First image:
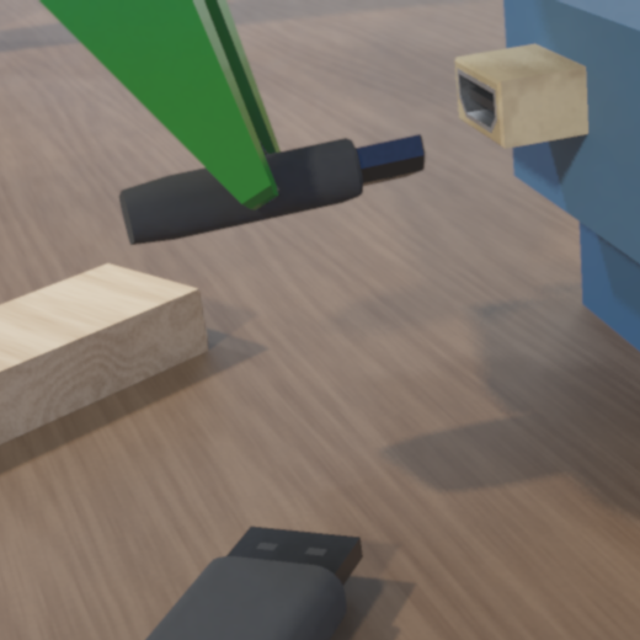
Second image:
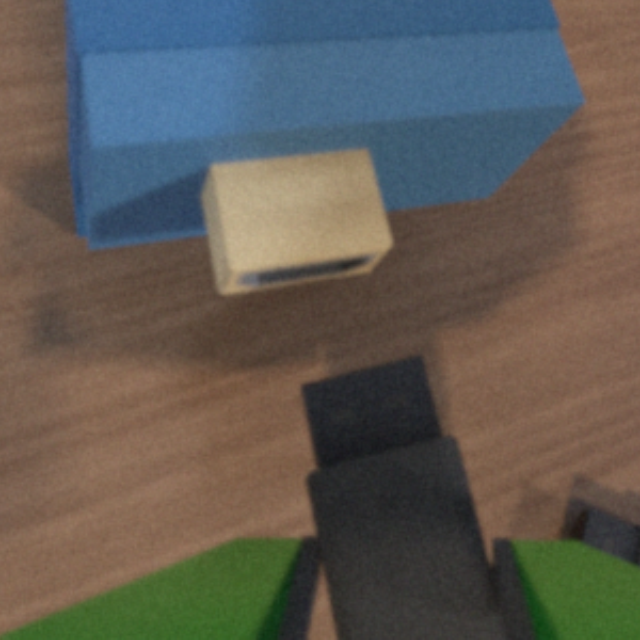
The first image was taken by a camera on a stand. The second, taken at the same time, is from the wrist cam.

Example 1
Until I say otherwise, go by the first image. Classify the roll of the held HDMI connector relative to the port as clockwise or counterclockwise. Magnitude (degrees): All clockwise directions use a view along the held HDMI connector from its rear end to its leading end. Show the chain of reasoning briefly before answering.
Across its leading end, its midline runs from (409, 139) to (416, 173)
Matched to the port, that would run from (410, 140) to (414, 173)
So it's rolled about 19° counterclockwise
Answer: 19° counterclockwise
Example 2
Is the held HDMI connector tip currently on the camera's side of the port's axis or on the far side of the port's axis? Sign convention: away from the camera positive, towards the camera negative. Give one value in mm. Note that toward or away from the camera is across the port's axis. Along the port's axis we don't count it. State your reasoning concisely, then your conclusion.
The first image: leading end at (412, 156), port at (477, 101)
The second image: leading end at (361, 371), port at (305, 271)
Let g be the gap along the axis, d the offset away from the first image's camera, and s the offset downward in the first image
s ≈ 5.7 mm
In the first image it looks 9.5 mm out along the axis: 0.95 g + 0.3 d = 9.5
In the second image it looks 3.8 mm across the axis (right is positive): -1.0 d - 0.02 s = 3.8
Solving: g = 11.2 mm, d = -3.9 mm
Answer: -3.9
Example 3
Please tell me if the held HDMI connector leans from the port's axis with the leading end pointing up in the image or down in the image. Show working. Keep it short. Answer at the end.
Leading end at (412, 156)
30 mm back along its center line: (193, 203)
If it were straight, that would be at (191, 196)
The difference has a component of 7.6 px down in the image
At about 7.82 px/mm, that's 7.6 / 7.82 = 1.0 mm
Its rear end leans asin(1.0 / 30) = 2° that way, so its leading end points up in the image
Answer: up
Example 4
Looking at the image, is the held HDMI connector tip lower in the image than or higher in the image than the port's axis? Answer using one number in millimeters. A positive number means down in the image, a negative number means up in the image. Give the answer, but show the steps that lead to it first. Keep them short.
Leading end at (412, 156), port at (477, 101)
Gap along the axis ≈ 11.2 mm
Pushed straight in, it lands at (492, 142)
Its miss has a component of 42.5 px down in the image
Scale that way ≈ 7.51 px/mm
Offset = 42.5 / 7.51 = 5.7 mm
Answer: 5.7
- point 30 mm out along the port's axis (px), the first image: (263, 139)
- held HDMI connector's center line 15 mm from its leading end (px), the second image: (394, 511)
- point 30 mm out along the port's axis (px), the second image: (369, 561)
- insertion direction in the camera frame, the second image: [-0.24, -0.89, 0.39]
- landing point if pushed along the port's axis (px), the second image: (339, 277)
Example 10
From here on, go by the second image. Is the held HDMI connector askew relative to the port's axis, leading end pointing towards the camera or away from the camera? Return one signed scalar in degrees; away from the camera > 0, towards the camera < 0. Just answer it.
-2
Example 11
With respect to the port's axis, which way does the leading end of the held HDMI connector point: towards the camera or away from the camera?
towards
